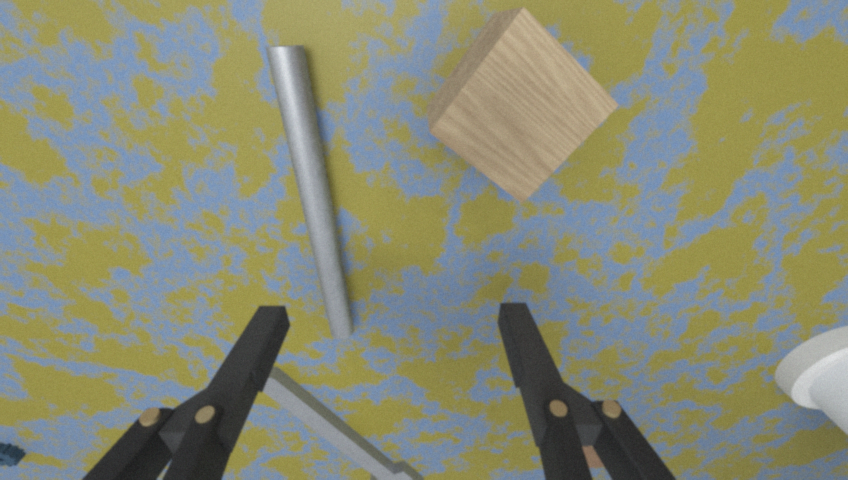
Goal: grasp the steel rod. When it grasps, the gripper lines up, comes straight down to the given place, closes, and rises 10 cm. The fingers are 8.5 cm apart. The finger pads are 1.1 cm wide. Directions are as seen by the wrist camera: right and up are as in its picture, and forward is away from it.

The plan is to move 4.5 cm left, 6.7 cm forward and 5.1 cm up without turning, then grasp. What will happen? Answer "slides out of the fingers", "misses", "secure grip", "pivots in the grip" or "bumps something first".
slides out of the fingers

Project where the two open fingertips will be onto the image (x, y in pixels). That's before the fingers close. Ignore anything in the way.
[256, 204] and [399, 203]

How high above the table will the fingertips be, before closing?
1.6 cm

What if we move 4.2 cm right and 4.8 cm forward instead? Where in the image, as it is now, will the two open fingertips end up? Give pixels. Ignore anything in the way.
[401, 296] and [557, 294]

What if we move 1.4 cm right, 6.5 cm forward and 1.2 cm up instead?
[355, 271] and [499, 269]
